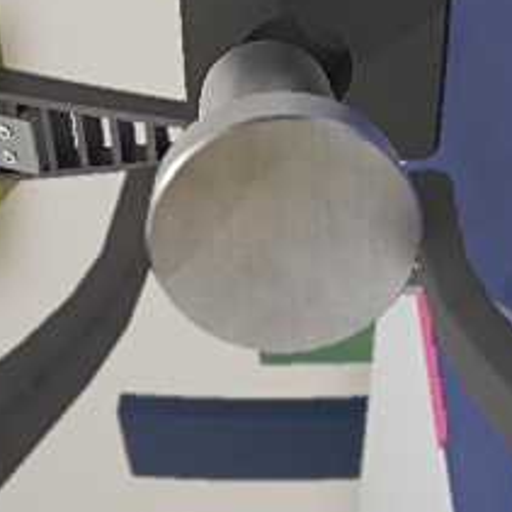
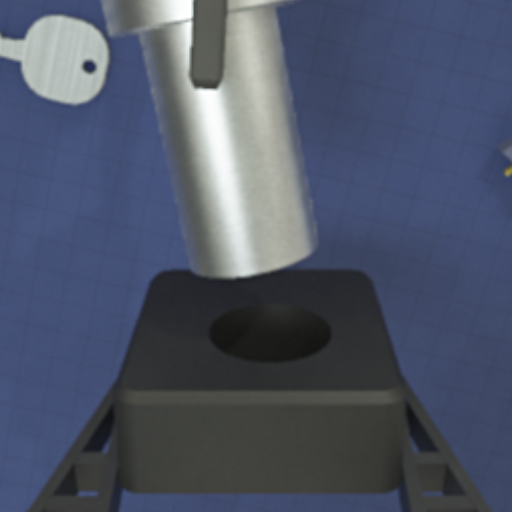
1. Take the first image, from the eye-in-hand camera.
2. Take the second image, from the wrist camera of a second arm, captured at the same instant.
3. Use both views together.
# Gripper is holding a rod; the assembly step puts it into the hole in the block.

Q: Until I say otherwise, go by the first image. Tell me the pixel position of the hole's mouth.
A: (293, 70)
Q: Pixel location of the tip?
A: (266, 103)
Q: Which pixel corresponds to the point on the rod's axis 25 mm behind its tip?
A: (273, 157)
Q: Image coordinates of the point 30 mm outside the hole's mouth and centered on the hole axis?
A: (291, 151)
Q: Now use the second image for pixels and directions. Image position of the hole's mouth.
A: (270, 331)
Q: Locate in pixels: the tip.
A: (254, 253)
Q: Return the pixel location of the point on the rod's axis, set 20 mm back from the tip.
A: (233, 148)
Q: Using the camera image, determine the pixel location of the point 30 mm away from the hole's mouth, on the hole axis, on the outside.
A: (270, 186)
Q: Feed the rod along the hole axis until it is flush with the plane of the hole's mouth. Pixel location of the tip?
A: (254, 342)
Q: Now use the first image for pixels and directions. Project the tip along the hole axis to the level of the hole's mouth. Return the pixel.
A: (270, 57)
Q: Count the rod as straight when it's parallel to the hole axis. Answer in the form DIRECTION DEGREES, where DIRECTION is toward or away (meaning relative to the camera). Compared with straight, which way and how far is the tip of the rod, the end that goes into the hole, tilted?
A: away 11.2
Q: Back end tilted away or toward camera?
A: toward
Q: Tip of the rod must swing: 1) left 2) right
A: 2
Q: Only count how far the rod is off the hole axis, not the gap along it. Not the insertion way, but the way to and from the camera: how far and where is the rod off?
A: 2.7 mm too close to the camera
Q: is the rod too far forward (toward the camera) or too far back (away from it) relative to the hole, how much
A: too far forward, 2.7 mm
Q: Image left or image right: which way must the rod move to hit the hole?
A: Image right
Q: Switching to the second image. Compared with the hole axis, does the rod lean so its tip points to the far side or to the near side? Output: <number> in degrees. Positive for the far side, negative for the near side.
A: -5.4
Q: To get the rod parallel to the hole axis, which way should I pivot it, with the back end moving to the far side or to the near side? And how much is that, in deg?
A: Near side, 5.4°
